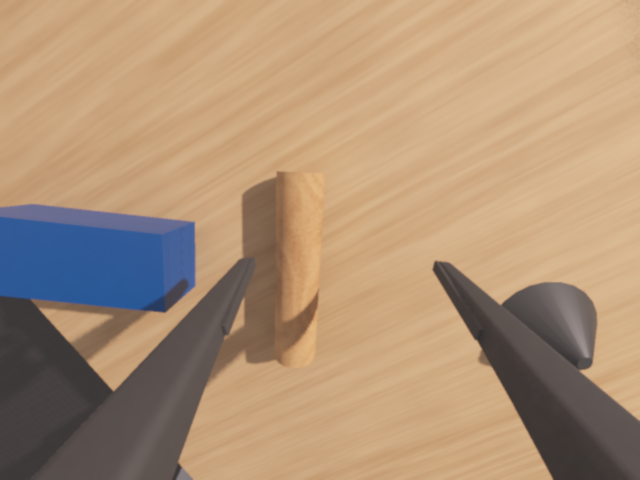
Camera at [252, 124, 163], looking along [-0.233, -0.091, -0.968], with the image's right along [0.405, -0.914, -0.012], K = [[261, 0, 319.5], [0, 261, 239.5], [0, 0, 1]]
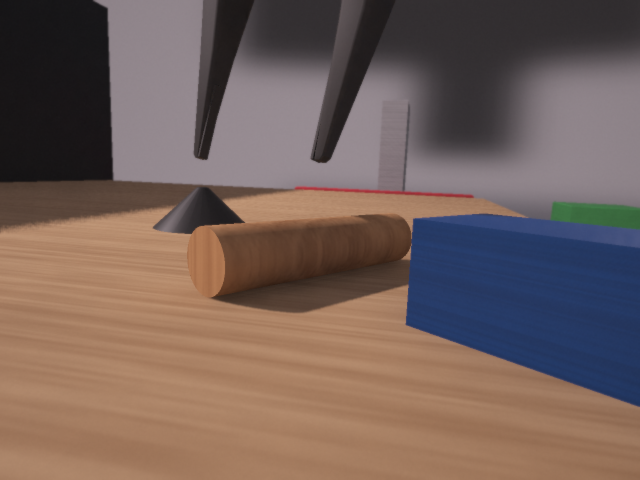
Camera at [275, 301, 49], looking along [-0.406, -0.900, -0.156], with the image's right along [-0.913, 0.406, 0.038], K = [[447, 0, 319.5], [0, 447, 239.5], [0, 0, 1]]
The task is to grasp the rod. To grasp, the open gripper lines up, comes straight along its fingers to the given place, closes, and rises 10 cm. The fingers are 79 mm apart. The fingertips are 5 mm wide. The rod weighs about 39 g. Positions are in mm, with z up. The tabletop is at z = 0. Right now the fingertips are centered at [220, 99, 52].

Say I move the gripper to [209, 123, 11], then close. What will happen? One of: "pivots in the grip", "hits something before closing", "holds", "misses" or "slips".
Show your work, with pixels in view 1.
Open fingertips: [229, 238] and [360, 241]
Their height above the table: 11 mm
Way in: clear.
The fingers overlap it by 18 mm from their tips.
Width at the pads: 26 mm
Once gripped, the pads press on it head-on.
Weight: about 39 g
Center of mass: [297, 271]
The pads can hold that.
Answer: holds

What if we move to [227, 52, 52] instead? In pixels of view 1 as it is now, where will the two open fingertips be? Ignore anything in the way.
[358, 287] and [532, 290]

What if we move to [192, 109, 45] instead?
[219, 298] and [379, 301]

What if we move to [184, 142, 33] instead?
[166, 277] and [314, 280]

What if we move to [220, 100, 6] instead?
[273, 236] and [401, 238]

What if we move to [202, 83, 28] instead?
[282, 285] and [423, 288]

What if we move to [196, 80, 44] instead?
[277, 312] and [434, 315]

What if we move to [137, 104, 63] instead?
[179, 414] and [345, 418]
